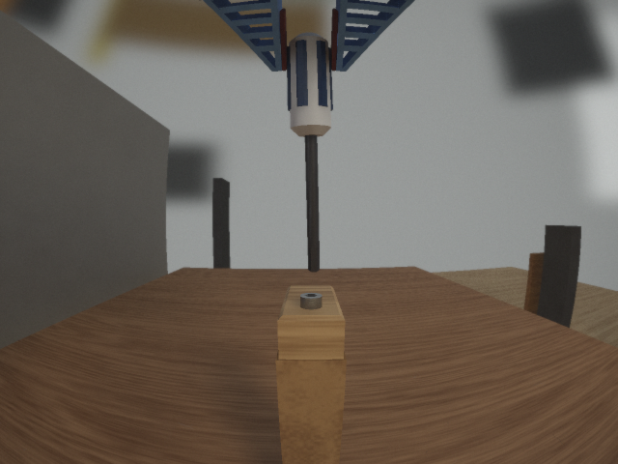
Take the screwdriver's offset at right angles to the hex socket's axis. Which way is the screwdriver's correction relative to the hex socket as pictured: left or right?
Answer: Left
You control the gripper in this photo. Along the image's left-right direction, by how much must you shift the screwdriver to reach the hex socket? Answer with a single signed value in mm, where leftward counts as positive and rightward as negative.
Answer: +1.1 mm
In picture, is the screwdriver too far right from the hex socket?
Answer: Yes
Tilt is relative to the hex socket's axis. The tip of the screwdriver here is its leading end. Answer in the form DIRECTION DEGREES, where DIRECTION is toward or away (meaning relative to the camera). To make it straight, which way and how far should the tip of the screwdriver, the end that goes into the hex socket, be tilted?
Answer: toward 10.5
